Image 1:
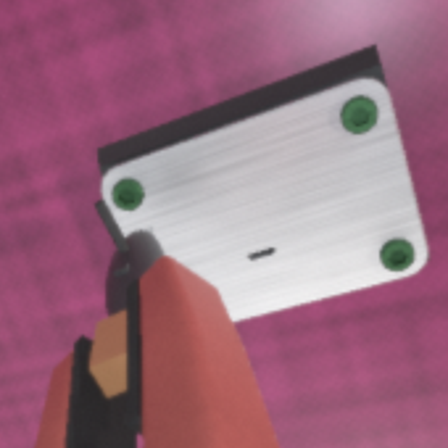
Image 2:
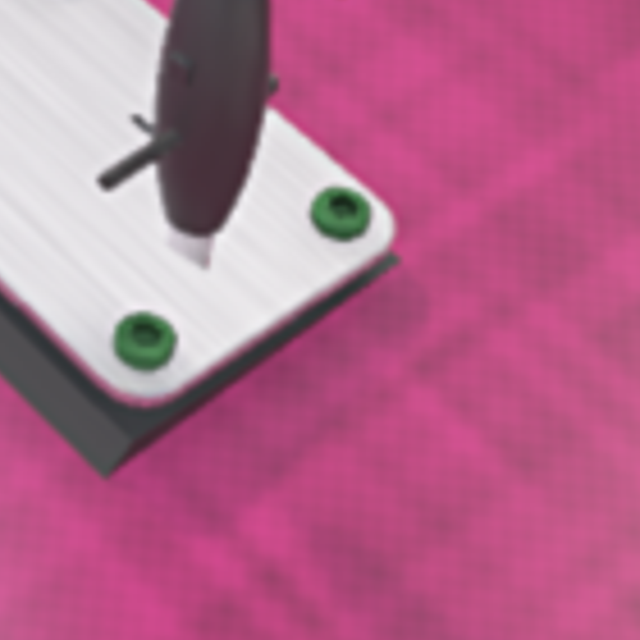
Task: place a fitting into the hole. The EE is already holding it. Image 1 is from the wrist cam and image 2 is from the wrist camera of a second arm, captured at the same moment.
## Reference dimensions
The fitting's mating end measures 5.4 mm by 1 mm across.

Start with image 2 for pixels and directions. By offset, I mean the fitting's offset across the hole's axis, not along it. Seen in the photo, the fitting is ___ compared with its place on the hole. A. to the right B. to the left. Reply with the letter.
A
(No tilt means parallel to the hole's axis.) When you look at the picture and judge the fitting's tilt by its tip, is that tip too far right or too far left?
The tip is too far right.
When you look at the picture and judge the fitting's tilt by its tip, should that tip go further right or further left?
The tip should go further left.
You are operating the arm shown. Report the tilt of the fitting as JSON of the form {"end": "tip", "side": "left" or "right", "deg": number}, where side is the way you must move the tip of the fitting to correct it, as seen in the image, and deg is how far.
{"end": "tip", "side": "left", "deg": 6}
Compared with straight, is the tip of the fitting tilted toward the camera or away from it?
The tip is tilted 7° toward the camera.
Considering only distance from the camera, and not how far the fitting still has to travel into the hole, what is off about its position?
It is too close to the camera
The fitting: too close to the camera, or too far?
Too close
